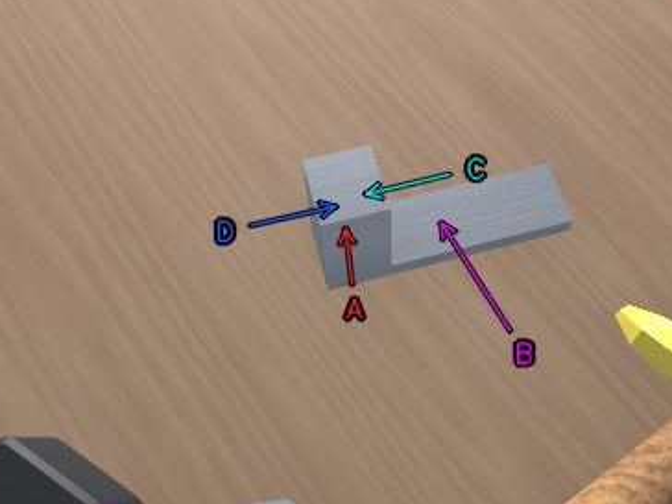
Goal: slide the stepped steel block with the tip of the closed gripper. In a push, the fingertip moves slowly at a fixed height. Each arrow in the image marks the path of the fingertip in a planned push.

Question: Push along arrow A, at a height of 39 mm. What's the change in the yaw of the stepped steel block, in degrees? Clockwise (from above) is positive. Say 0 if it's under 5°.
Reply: 16

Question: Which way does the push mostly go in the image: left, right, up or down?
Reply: up

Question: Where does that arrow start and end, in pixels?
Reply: From (352, 284) to (345, 229)
